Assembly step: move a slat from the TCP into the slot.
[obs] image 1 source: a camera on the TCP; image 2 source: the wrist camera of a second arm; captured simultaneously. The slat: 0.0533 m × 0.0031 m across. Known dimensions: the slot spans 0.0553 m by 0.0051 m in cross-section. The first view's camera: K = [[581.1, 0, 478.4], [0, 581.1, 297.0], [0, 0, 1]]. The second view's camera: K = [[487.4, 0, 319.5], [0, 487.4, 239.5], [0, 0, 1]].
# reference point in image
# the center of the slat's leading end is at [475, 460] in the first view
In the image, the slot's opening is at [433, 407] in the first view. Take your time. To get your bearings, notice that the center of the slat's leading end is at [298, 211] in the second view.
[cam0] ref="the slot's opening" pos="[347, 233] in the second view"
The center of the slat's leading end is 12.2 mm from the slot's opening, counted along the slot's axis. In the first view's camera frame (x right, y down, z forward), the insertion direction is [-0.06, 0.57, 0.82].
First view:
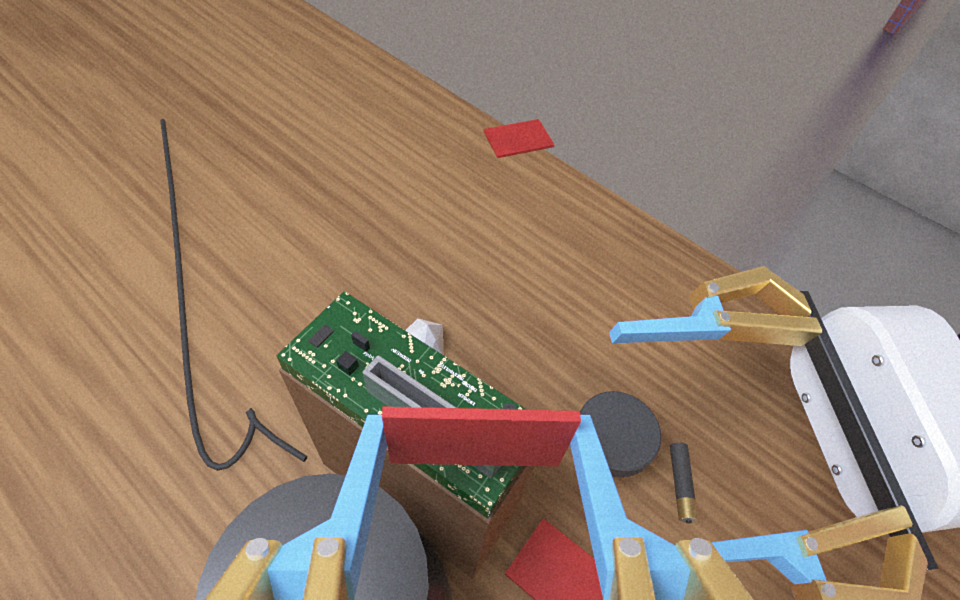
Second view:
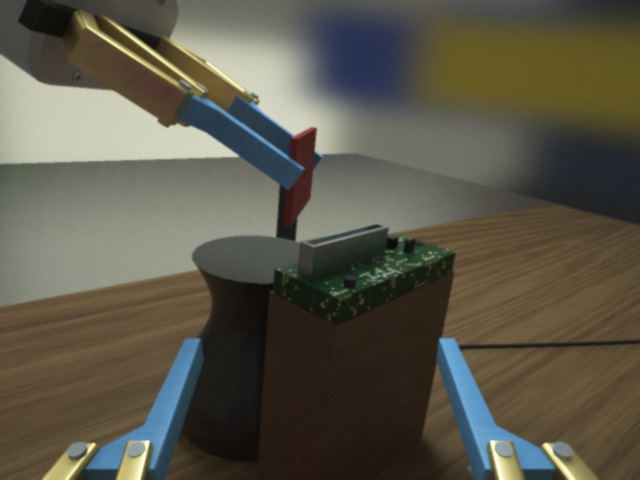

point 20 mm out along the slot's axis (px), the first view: [433, 381]
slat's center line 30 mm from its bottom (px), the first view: [480, 423]
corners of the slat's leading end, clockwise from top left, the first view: [391, 454], [557, 457], [558, 466], [390, 463]
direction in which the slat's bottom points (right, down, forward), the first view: [-0.06, 0.57, 0.82]
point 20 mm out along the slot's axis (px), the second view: [352, 194]
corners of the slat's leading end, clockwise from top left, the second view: [304, 198], [310, 198], [290, 227], [283, 226]
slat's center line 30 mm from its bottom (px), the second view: [303, 146]
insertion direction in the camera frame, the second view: [-0.09, 0.94, 0.31]
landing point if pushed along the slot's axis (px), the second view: [296, 235]
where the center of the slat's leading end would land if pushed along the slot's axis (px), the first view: [473, 472]
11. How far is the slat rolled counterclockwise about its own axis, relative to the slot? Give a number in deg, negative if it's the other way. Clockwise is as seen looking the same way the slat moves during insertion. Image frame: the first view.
34.8
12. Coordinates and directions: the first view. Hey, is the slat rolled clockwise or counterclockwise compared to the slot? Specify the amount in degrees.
counterclockwise, 34.8°
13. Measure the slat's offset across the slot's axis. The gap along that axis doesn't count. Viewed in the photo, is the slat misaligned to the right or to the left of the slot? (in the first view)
Right
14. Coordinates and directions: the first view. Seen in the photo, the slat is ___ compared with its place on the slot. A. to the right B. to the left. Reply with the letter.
A
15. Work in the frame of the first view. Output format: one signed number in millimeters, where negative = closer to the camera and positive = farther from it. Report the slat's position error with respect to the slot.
-23
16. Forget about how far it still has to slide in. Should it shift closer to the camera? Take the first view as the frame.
No
